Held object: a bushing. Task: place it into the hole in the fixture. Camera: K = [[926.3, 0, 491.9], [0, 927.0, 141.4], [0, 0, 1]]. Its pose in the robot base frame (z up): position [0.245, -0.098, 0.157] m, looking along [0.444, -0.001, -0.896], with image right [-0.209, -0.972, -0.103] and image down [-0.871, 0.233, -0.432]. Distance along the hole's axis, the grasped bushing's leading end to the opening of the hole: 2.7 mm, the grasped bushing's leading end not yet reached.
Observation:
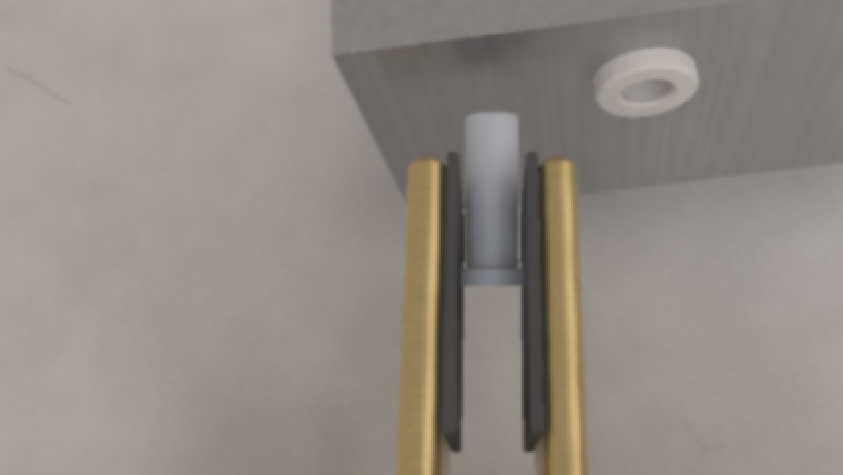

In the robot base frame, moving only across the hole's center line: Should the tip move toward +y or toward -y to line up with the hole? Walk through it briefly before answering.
Move to the right ≈ 20.3 mm, along [-0.12, -0.99, 0.04]
Move away from the viewer ≈ 5.2 mm, along [0.00, -0.04, -1.00]
y: 20.3 × -0.99 + 5.2 × -0.04 = -20.3 mm
=> -y

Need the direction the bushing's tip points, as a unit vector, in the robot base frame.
[0.92, -0.23, 0.33]

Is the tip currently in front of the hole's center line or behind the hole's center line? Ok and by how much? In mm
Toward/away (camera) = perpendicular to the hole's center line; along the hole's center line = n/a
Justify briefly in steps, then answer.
Tip at (491,116), hole at (647,93)
Gap along the axis ≈ 2.7 mm
Pushed straight in, it lands at (489,98)
Its miss has a component of 18.8 px toward the viewer
Scale that way ≈ 3.65 px/mm
Offset = 18.8 / 3.65 = 5.2 mm
=> 5.2 mm in front

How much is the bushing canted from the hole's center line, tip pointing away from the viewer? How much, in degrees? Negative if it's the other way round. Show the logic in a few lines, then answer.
If it were straight, the bushing would be seen about 62° from end-on
It's seen about 82° from end-on
Its tail end leans 82 - 62 = 20° away from the viewer, so its tip points toward the viewer
=> -20

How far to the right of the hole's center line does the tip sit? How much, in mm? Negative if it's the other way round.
-20.3

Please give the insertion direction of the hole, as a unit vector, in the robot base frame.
[0.99, -0.12, 0.00]
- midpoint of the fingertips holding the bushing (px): (492,187)
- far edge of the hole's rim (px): (647,105)
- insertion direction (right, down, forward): [-0.09, -0.89, 0.44]
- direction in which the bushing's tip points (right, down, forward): [0.00, -0.99, 0.11]
